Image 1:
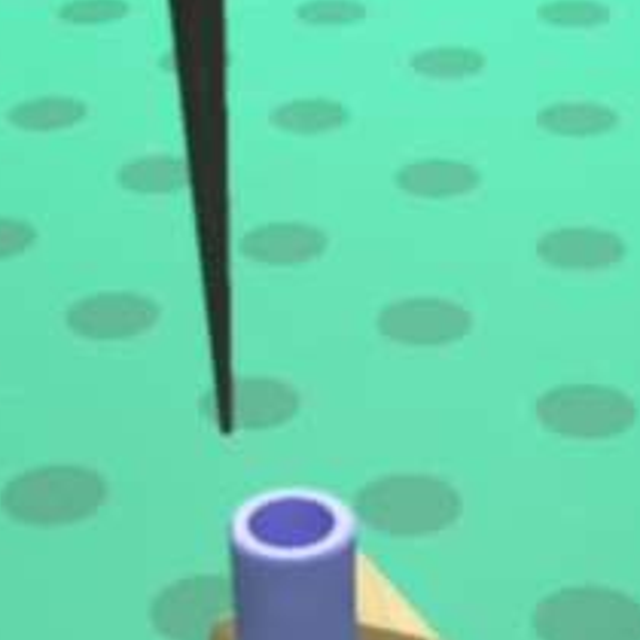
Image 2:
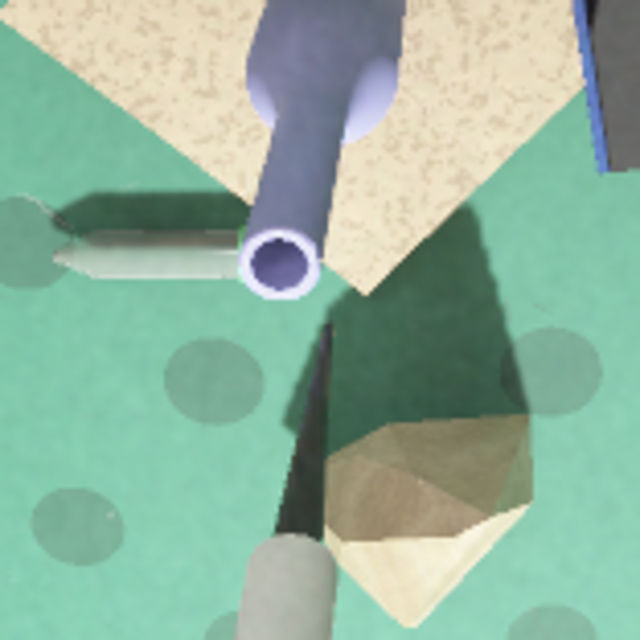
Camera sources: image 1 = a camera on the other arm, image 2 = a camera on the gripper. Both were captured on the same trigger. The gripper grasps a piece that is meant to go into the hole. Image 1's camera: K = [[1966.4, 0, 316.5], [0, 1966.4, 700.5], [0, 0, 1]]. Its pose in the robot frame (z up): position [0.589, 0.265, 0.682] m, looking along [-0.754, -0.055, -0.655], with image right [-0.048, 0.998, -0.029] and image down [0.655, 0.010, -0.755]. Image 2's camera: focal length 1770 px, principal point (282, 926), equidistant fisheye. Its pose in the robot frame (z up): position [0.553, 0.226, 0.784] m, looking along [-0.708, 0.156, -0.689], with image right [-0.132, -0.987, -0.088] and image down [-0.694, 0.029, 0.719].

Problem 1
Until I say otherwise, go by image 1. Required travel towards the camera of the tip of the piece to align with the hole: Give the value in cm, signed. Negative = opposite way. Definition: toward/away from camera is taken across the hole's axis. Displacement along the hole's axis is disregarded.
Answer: +0.7
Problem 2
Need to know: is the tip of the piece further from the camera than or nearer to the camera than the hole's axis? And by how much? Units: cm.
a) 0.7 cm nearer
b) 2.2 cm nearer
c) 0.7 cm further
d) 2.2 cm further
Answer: c
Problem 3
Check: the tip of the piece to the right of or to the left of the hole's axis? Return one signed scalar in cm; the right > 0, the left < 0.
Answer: -0.5
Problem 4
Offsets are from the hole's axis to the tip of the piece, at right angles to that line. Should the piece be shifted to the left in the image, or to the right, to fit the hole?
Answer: It should be shifted to the right.
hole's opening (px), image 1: (291, 522)
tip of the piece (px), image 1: (226, 431)
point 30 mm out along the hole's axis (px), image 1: (274, 150)
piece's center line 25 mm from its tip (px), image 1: (205, 124)
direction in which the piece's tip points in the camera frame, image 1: [0.03, 0.76, 0.65]
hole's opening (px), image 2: (279, 264)
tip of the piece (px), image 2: (329, 326)
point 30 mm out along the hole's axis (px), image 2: (253, 386)
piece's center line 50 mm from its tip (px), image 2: (293, 566)
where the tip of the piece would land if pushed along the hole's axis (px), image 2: (331, 312)
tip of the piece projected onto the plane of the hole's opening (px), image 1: (229, 472)
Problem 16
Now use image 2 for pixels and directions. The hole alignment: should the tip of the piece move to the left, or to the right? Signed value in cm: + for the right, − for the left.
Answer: -0.7
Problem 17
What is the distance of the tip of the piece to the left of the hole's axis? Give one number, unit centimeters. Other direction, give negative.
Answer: -0.7
